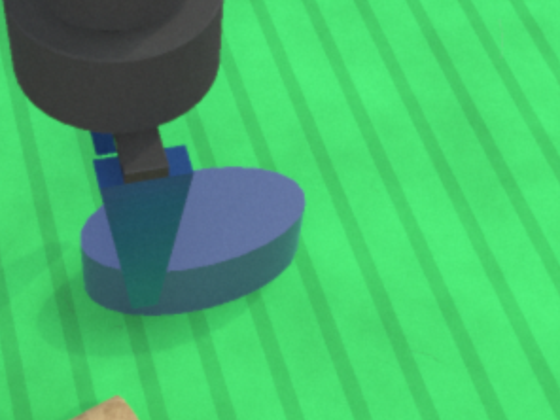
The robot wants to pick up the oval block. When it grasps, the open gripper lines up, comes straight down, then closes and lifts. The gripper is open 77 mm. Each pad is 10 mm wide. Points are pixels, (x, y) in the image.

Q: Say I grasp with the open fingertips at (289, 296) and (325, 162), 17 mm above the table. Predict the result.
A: A finger catches its edge, and pushes it aside.
